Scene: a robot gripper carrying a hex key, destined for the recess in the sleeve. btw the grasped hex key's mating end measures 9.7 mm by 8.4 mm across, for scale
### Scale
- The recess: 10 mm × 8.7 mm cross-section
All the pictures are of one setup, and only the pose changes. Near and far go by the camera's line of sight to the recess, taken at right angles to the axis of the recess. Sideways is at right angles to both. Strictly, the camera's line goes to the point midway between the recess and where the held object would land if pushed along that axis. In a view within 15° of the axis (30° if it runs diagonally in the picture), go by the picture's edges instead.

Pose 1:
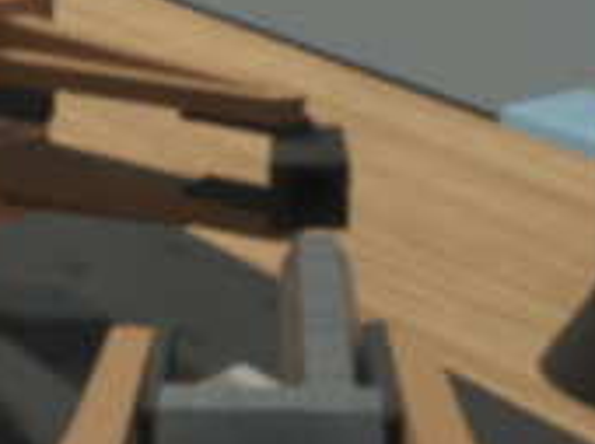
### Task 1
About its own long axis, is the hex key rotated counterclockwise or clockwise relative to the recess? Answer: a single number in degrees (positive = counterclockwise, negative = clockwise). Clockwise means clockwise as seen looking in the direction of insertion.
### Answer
0
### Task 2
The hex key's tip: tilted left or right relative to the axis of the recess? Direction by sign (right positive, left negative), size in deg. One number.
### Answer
0
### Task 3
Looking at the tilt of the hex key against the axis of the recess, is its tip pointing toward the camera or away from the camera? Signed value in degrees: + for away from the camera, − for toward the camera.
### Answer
0
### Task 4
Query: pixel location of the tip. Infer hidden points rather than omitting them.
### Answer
(315, 261)
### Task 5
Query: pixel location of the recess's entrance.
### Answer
(309, 196)
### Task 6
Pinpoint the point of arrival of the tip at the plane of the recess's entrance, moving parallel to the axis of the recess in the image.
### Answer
(309, 196)

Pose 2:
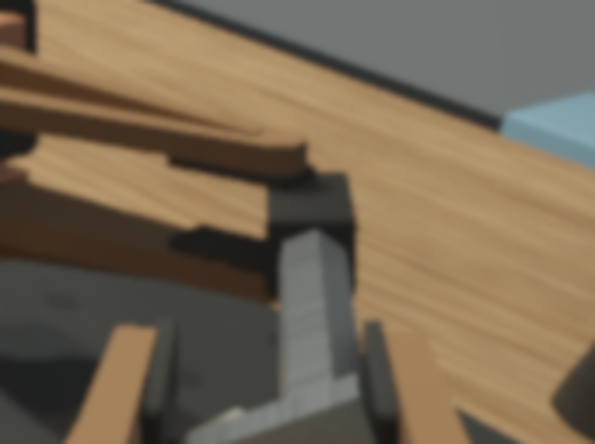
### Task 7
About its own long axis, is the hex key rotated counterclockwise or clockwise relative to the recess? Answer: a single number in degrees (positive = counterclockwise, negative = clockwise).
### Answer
+22
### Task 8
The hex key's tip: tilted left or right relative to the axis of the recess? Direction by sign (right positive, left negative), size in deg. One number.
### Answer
0
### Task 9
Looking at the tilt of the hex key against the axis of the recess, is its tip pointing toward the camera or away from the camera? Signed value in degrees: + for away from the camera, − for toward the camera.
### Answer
0
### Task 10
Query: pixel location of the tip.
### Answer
(311, 261)
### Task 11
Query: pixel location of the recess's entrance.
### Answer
(311, 259)
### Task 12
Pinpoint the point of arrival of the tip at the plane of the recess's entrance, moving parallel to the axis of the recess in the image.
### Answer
(310, 246)

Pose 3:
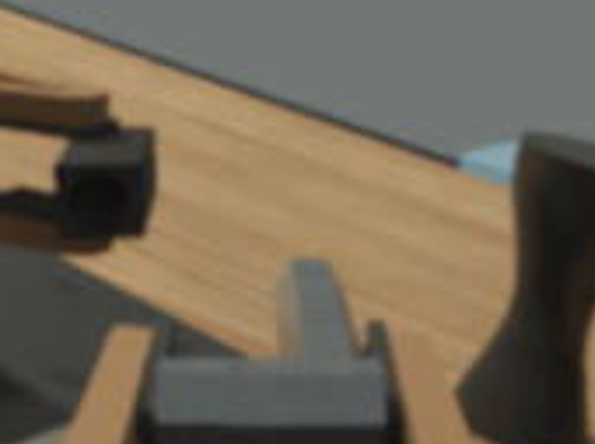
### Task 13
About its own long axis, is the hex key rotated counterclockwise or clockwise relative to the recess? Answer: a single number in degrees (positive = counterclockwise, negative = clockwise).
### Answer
-1
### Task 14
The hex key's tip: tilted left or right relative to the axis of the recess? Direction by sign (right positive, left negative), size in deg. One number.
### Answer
+1
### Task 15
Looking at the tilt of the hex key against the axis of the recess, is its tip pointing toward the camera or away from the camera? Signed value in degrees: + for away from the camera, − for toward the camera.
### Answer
+5
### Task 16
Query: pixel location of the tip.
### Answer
(308, 287)
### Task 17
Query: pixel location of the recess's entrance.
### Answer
(99, 201)
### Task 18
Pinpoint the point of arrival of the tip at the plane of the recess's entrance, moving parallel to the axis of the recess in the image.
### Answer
(305, 265)

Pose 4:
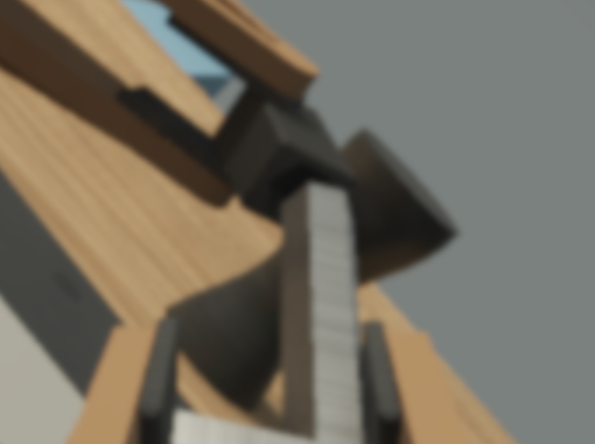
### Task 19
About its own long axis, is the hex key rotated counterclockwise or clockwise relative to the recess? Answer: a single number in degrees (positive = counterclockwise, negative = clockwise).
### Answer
+18
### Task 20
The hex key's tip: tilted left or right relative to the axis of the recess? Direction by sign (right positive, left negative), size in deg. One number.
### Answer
+14
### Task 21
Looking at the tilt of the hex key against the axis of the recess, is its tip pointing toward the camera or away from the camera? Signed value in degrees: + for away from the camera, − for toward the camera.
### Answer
-2
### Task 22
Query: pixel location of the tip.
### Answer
(317, 210)
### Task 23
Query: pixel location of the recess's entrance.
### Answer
(299, 194)
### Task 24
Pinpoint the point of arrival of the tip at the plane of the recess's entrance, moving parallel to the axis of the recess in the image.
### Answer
(305, 186)

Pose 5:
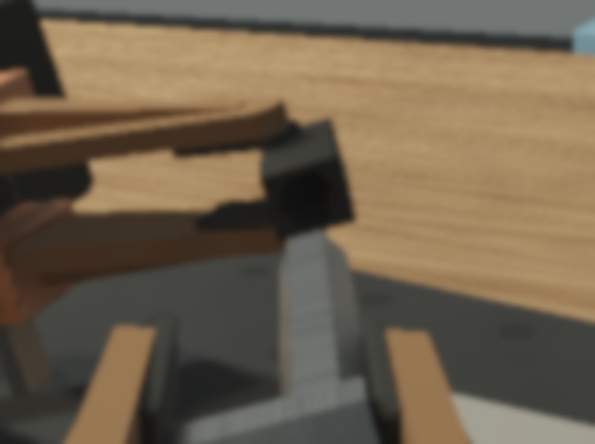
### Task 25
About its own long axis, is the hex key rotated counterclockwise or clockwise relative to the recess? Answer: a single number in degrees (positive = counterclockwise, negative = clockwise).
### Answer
0
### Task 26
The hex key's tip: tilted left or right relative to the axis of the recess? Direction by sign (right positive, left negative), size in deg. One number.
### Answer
0
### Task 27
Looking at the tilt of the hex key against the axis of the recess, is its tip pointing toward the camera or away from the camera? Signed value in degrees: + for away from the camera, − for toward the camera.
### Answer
0
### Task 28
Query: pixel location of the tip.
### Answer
(313, 261)
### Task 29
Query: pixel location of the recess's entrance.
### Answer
(308, 199)
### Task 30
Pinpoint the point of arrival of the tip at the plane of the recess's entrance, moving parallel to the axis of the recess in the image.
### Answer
(308, 199)

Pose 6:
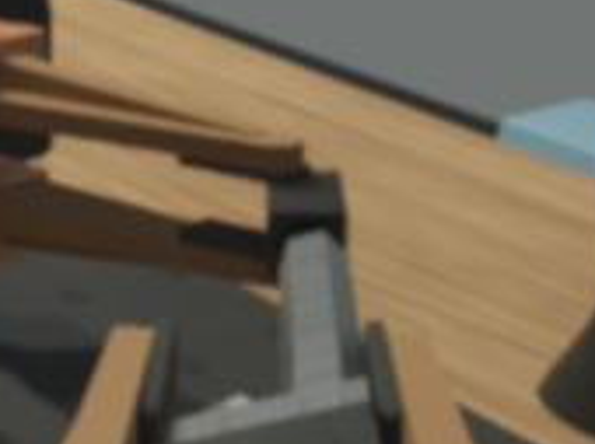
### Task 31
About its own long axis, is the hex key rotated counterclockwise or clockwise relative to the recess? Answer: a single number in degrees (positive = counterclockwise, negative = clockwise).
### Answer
+15
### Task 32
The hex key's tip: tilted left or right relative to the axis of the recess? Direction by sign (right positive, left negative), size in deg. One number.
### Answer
0
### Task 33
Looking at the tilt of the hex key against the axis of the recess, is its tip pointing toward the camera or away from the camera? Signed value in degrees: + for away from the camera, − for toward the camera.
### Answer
0
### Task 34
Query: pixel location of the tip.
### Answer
(314, 262)
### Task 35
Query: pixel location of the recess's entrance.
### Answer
(306, 246)
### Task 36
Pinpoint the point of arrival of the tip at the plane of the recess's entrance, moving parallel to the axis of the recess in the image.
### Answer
(308, 202)

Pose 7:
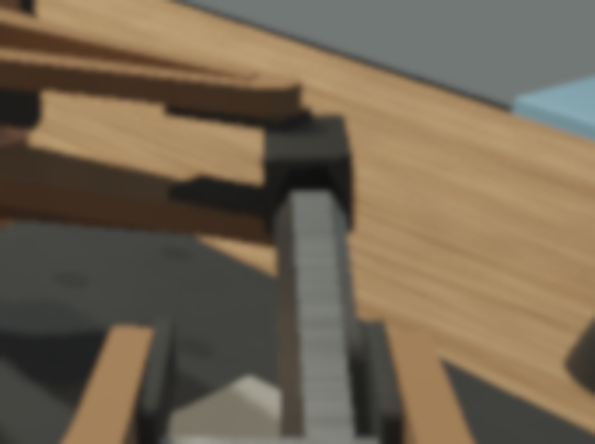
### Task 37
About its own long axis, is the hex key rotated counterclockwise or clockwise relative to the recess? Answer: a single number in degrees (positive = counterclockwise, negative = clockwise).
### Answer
-2
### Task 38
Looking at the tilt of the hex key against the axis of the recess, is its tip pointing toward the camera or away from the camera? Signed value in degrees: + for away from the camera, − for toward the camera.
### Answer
-15
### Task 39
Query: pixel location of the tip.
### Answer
(310, 216)
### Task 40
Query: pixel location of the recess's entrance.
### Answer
(308, 196)
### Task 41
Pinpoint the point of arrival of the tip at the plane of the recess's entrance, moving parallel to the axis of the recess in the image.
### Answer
(308, 195)

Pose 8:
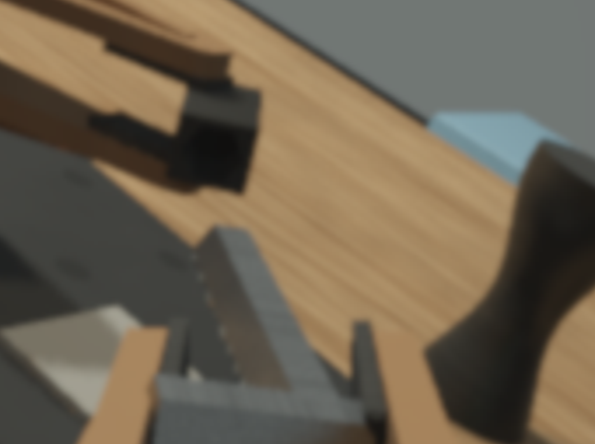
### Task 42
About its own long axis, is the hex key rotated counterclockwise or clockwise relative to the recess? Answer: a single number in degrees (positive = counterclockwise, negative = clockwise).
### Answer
-1
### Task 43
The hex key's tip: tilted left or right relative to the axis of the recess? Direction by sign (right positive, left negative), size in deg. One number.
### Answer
-13
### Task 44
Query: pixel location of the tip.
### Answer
(223, 253)
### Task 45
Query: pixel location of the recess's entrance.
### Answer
(212, 154)
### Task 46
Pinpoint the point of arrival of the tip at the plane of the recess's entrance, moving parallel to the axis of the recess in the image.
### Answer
(231, 186)
